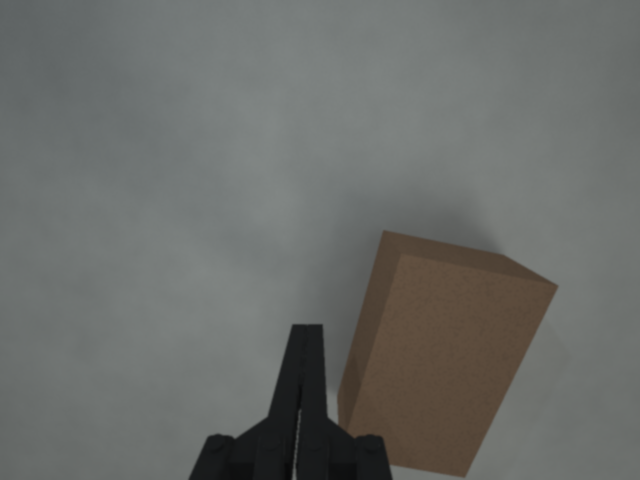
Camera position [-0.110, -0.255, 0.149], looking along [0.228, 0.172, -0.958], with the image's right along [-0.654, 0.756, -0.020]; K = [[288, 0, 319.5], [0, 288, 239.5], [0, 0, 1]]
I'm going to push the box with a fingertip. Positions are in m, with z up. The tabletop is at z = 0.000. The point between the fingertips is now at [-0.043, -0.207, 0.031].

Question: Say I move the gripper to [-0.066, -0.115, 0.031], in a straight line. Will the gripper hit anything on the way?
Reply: Yes

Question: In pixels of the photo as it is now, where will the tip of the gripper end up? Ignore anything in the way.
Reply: [474, 408]

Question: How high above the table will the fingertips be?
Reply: 0.031 m

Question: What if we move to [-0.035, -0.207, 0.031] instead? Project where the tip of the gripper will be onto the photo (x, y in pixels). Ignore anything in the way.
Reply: [297, 344]

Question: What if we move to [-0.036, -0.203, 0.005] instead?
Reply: [309, 318]

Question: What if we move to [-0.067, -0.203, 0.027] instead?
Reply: [348, 302]

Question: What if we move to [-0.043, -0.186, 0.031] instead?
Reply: [340, 358]

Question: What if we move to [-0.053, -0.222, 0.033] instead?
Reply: [296, 304]
